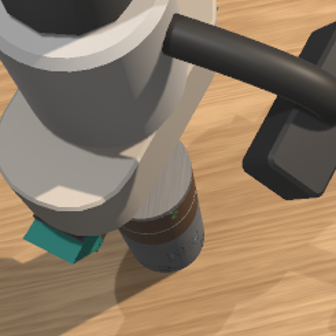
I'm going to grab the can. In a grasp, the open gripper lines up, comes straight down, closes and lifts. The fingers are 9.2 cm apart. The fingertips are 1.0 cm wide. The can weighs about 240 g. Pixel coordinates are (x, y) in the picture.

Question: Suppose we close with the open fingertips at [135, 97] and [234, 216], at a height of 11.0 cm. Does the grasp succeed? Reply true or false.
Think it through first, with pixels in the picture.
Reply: Way in: clear.
The fingers overlap it by 2.4 cm from their tips.
They only catch its edge, so the first finger pushes it aside.
Answer: false
